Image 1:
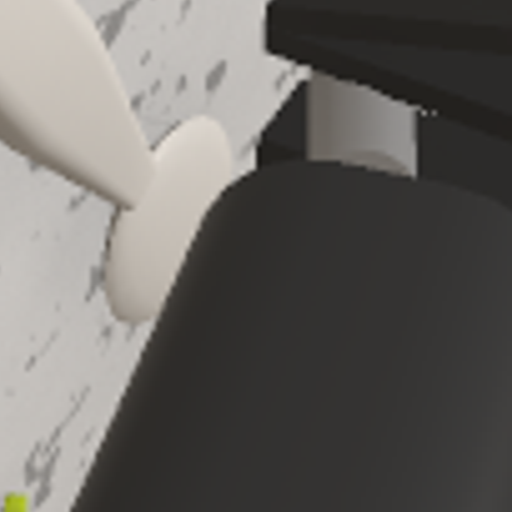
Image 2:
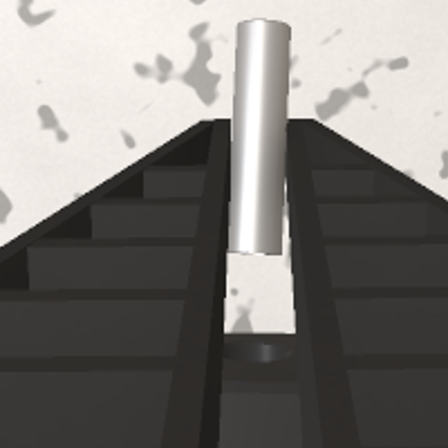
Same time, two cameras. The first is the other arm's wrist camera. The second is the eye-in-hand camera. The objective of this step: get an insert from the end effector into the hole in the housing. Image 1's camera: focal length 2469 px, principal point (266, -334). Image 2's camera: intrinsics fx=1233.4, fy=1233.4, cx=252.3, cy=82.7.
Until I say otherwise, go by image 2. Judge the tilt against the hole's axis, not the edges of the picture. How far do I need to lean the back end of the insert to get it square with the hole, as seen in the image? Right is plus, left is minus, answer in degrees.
-1.7°
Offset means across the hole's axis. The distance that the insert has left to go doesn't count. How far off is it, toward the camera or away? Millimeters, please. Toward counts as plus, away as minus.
-2 mm
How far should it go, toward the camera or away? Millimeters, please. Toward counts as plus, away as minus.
+2 mm
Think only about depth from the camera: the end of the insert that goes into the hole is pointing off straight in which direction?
Toward the camera
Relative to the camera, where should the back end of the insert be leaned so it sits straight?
Toward the camera
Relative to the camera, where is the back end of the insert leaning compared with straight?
Away from the camera
